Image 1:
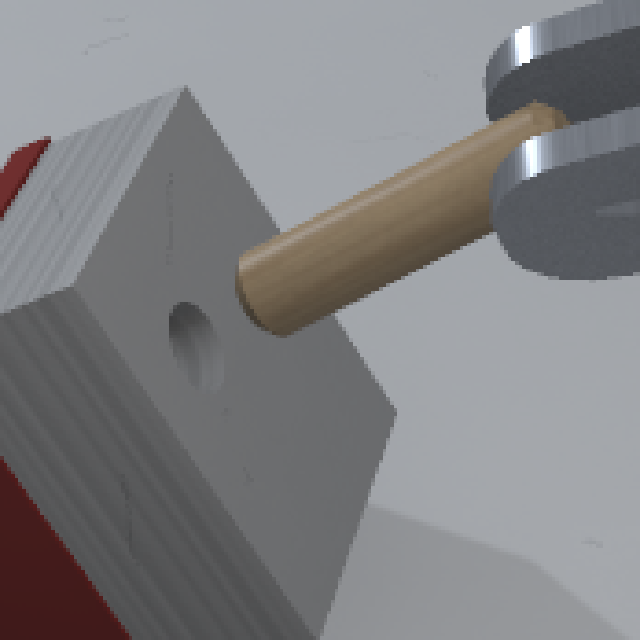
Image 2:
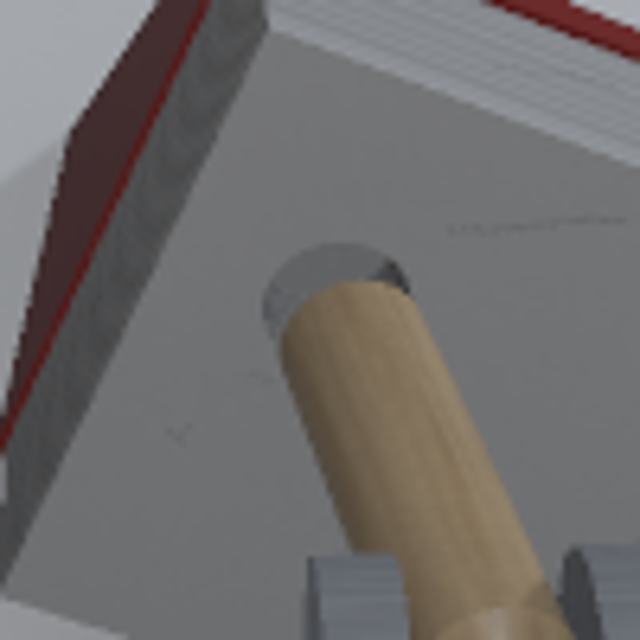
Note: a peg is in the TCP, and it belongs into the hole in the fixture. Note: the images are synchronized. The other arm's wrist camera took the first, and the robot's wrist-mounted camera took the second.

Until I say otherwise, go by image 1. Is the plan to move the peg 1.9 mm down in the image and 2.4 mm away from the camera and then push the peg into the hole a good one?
No. Tilt the peg's tail end 6 degrees down in the image and 5 degrees towards the camera, pivoting on its tip. Then make that move, and slide it straight in.
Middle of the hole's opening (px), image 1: (197, 347)
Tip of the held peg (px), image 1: (252, 301)
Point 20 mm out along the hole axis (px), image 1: (399, 269)
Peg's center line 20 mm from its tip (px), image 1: (460, 194)
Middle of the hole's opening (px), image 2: (337, 307)
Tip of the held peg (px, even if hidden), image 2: (347, 333)
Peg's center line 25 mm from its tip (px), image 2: (472, 626)
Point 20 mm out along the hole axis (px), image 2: (371, 519)
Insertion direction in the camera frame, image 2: [0.00, -0.49, 0.87]
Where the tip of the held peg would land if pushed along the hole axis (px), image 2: (335, 258)
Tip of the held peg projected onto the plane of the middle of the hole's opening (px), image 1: (175, 331)
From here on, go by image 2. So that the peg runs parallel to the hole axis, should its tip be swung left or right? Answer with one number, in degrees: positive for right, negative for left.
8
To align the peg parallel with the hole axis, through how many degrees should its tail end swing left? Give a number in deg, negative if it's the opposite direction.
8
